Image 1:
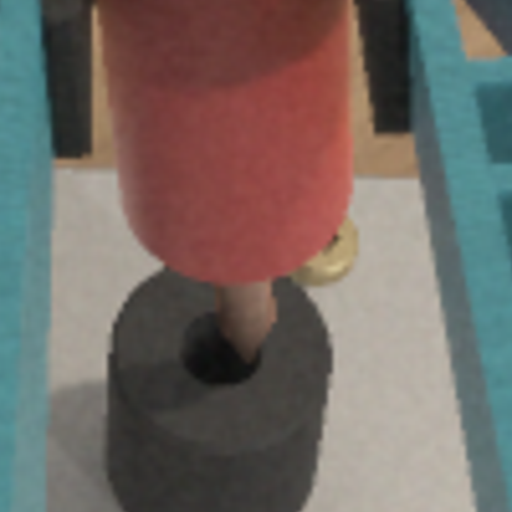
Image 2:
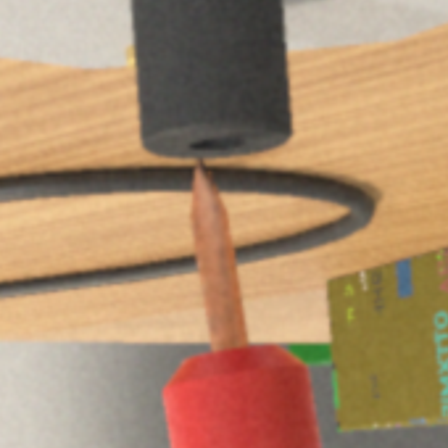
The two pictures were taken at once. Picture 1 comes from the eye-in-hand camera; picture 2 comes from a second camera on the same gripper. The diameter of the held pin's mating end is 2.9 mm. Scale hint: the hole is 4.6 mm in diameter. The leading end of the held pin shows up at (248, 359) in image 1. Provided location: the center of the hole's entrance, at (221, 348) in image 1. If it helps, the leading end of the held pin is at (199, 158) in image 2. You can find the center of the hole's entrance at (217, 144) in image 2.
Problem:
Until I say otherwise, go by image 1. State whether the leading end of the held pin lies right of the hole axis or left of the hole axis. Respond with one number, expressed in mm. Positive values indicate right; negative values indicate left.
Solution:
1.5
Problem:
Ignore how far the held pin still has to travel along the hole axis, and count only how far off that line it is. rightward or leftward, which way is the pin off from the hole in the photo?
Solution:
rightward
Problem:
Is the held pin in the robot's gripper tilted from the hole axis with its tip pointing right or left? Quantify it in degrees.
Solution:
right, 5°
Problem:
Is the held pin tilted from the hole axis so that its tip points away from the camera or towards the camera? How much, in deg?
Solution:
away, 1°
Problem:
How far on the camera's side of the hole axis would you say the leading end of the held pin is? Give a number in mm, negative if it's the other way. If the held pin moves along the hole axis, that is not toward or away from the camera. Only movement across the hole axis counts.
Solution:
1.2
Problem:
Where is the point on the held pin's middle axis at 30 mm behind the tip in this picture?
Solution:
(225, 31)
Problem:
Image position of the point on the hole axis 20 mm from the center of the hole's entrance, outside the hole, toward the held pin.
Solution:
(241, 138)
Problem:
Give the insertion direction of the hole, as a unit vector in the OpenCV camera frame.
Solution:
[-0.04, 0.69, 0.72]
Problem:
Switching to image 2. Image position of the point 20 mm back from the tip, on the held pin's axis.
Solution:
(241, 411)
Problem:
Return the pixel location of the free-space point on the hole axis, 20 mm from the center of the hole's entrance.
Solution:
(236, 397)
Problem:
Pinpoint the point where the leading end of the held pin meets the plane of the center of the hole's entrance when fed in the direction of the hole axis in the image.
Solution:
(198, 142)
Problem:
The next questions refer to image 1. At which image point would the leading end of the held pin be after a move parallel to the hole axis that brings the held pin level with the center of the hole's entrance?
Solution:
(246, 371)
